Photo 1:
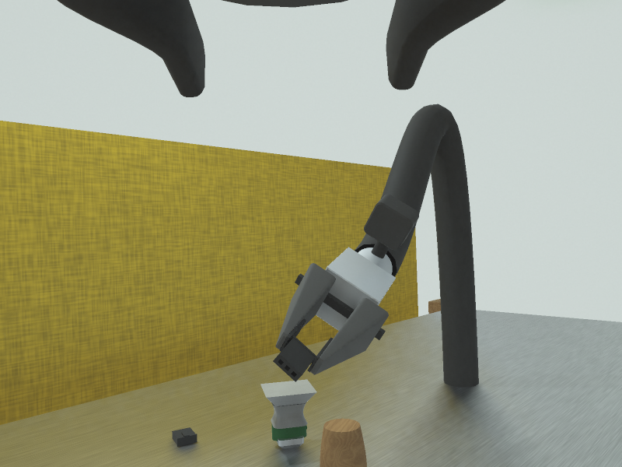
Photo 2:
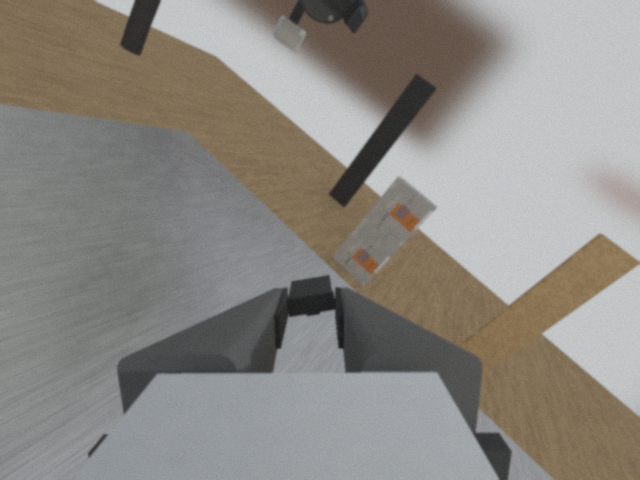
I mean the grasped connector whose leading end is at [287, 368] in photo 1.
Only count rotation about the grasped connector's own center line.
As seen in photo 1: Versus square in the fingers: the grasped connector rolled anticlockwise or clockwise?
clockwise

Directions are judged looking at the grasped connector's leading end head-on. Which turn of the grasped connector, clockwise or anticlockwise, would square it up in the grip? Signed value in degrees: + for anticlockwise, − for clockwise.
9

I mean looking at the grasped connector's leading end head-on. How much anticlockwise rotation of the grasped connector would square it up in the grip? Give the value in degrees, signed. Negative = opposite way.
9
